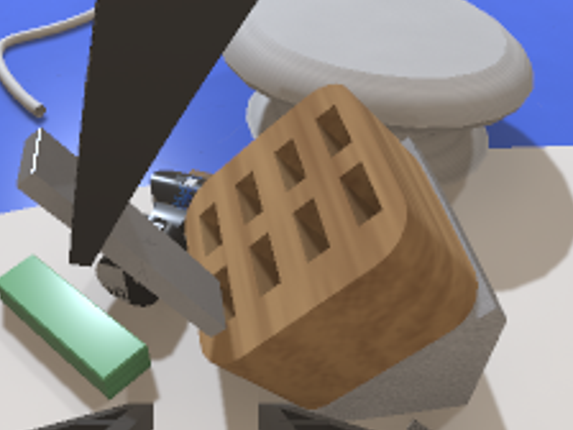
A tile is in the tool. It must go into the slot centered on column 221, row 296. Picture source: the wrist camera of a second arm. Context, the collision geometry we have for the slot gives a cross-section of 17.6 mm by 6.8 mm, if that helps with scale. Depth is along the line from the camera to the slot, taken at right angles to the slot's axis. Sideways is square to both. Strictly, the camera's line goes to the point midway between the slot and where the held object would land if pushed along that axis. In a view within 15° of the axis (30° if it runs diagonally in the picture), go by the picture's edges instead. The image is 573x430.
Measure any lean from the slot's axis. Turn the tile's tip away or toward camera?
toward

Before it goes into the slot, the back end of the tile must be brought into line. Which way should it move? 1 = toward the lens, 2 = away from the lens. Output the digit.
2

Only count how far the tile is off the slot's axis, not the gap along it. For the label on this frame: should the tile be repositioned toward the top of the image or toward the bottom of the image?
Top

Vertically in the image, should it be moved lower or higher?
Higher

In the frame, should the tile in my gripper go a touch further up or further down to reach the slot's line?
up

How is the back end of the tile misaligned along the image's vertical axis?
Tilted up

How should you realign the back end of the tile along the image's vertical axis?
Tilt it down

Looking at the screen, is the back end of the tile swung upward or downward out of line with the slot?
upward

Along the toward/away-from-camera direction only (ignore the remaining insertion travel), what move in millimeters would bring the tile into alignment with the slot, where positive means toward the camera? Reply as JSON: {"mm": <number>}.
{"mm": -8}

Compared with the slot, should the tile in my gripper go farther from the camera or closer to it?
It should go farther from the camera.

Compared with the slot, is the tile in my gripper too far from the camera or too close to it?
It's too close to the camera.
